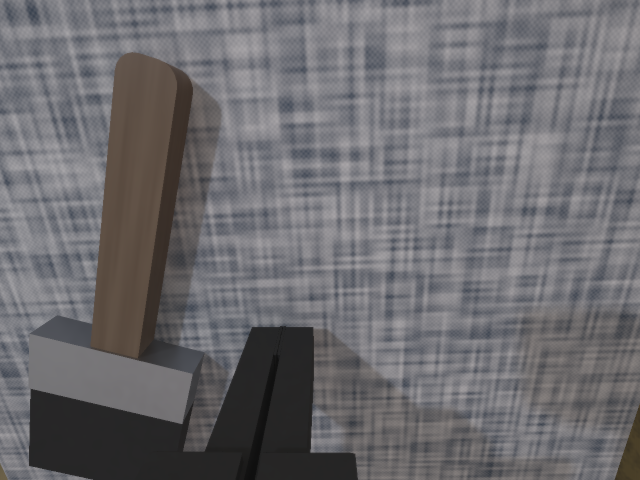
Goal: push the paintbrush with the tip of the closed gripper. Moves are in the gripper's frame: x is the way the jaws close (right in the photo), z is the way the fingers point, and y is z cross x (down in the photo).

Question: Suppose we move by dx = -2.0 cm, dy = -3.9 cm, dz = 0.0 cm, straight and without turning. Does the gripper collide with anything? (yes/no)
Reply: no

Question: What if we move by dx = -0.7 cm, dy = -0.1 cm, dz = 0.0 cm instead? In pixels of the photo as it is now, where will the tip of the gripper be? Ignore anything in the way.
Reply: (267, 345)
